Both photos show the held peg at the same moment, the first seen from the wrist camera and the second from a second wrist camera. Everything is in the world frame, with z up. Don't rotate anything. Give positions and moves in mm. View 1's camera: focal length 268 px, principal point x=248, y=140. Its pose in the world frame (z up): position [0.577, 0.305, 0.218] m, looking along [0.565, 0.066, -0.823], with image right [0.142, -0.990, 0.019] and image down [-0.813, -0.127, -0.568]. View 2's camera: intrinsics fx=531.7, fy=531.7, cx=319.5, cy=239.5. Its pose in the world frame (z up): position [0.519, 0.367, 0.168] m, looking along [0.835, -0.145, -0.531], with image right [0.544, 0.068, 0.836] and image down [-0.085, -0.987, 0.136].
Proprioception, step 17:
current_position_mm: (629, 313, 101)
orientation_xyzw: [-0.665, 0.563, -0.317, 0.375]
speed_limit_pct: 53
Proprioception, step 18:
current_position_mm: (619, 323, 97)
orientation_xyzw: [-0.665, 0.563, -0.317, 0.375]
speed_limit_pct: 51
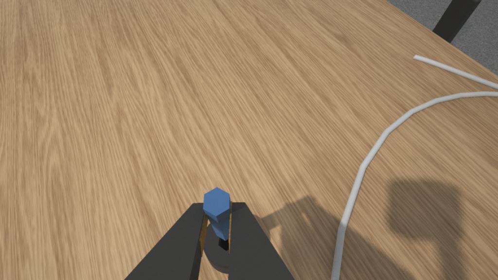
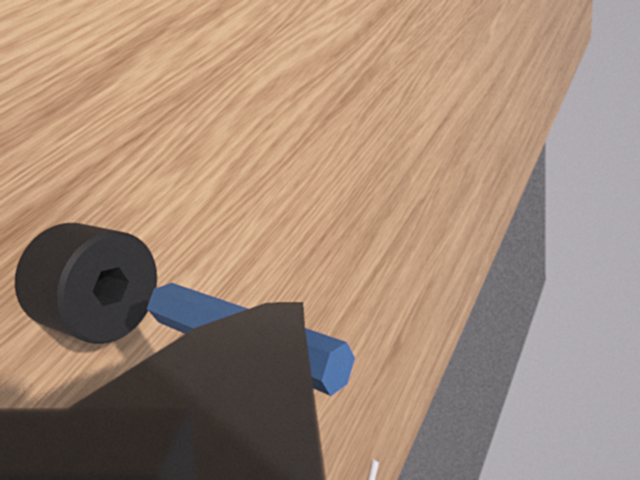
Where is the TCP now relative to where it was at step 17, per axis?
(-10, 10, -4)
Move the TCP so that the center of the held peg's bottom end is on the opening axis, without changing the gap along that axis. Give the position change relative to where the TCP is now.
(0, 0, 0)
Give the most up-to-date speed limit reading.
51%
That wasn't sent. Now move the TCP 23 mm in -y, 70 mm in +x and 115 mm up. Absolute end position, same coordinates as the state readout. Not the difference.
(689, 300, 212)
